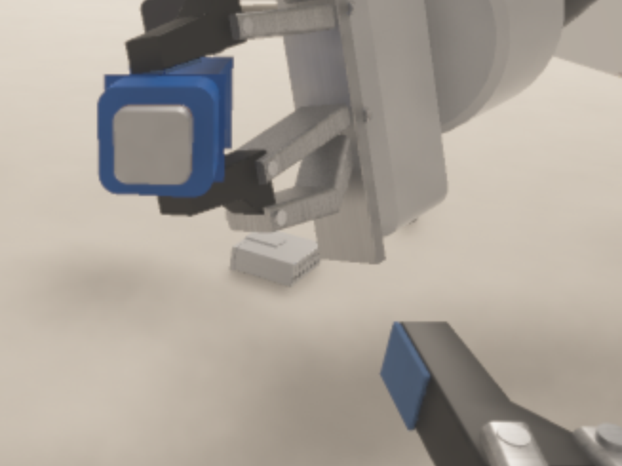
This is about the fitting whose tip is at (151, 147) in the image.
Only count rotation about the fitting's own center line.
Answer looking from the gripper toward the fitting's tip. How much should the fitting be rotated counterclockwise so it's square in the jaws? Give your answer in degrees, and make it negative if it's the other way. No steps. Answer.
-11.4
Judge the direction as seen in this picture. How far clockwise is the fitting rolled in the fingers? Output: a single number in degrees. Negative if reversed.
11.4
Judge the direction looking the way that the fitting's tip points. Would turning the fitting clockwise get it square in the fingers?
Yes
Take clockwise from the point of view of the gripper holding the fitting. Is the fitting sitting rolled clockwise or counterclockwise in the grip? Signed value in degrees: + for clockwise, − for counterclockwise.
-11.4
